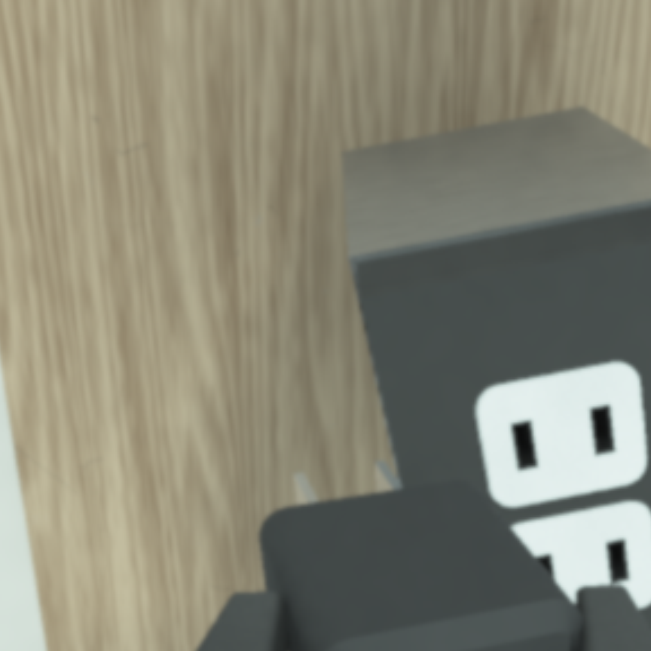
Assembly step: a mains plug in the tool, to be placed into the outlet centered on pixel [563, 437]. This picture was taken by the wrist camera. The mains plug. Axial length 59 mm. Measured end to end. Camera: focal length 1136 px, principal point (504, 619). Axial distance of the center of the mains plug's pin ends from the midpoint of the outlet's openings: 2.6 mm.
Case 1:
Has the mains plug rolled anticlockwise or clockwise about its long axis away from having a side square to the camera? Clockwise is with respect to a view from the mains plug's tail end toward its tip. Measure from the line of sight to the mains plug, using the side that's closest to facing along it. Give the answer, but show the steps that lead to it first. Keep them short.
Across its tip, its midline runs from (295, 491) to (384, 478)
Square to the camera, that would run from (300, 507) to (379, 462)
So it's rolled about 23° clockwise
Answer: Clockwise

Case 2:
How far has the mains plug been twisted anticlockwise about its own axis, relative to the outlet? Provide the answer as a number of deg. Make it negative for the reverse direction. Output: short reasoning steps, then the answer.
Across its tip, its midline runs from (295, 491) to (384, 478)
Matched to the outlet, that would run from (296, 497) to (383, 472)
So it's rolled about 8° clockwise
Answer: -8

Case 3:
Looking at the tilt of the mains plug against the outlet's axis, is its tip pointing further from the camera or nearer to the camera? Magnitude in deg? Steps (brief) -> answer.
Tip at (340, 484)
30 mm back along its center line: (392, 573)
If it were straight, that would be at (342, 575)
The difference has a component of 12.5 px further from the camera
At about 6.64 px/mm, that's 12.5 / 6.64 = 1.9 mm
Its tail end leans asin(1.9 / 30) = 4° that way, so its tip points nearer to the camera
Answer: Nearer, 4 degrees

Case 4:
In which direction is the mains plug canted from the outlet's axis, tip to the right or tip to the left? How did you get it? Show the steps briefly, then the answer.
Tip at (340, 484)
30 mm back along its center line: (392, 573)
If it were straight, that would be at (342, 575)
The difference has a component of 48.2 px to the right
At about 7.48 px/mm, that's 48.2 / 7.48 = 6.4 mm
Its tail end leans asin(6.4 / 30) = 12° that way, so its tip points to the left
Answer: Left
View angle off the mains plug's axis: 27 degrees
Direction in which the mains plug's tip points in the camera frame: [-0.35, -0.49, 0.80]
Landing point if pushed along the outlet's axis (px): (340, 478)
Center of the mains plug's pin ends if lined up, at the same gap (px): (566, 444)
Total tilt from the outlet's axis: 13 degrees
